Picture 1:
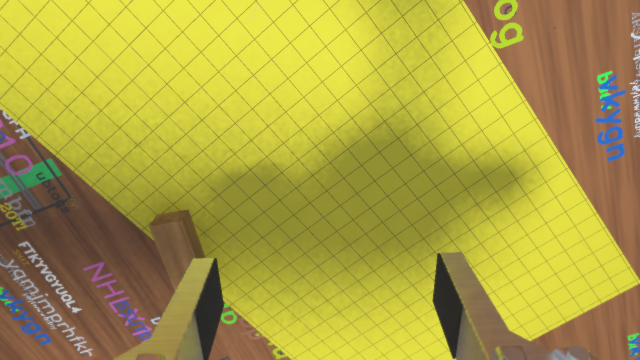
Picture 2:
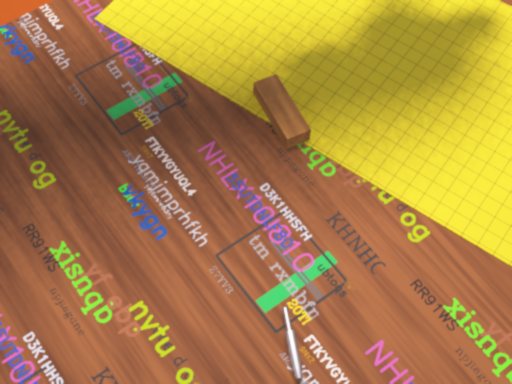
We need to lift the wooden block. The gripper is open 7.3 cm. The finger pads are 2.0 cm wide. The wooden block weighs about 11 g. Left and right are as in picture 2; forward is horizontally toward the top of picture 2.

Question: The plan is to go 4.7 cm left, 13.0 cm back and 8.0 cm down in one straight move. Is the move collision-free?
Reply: Yes.
